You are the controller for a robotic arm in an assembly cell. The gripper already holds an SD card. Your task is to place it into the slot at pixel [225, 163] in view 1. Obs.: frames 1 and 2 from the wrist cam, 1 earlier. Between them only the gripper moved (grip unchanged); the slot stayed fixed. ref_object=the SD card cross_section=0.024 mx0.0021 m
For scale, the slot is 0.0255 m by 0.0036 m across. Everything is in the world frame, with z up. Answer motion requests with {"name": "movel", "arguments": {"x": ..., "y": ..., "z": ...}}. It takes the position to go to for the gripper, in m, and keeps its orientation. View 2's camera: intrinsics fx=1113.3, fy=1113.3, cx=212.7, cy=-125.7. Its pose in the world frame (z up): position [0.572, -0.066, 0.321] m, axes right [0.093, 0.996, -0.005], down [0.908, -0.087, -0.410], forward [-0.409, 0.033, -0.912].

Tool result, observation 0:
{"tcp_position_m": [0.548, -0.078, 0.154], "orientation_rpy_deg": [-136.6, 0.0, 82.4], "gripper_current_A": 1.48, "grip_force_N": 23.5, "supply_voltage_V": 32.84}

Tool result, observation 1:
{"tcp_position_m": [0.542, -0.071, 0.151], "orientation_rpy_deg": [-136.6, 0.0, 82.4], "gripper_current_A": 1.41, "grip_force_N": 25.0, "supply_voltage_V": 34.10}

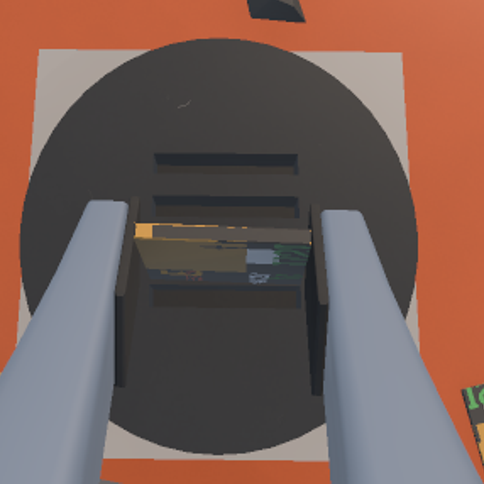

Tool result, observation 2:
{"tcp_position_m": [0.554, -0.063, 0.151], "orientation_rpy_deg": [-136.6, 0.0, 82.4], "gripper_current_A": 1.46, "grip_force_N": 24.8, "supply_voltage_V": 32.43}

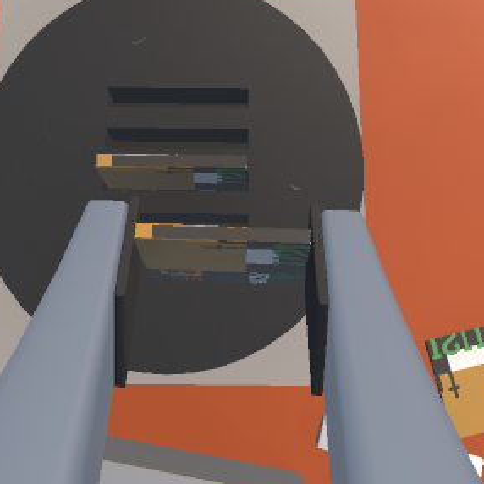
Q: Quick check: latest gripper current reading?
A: 1.46 A

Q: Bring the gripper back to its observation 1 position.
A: {"name": "movel", "arguments": {"x": 0.542, "y": -0.071, "z": 0.151}}

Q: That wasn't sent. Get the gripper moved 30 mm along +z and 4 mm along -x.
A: {"name": "movel", "arguments": {"x": 0.550, "y": -0.063, "z": 0.181}}
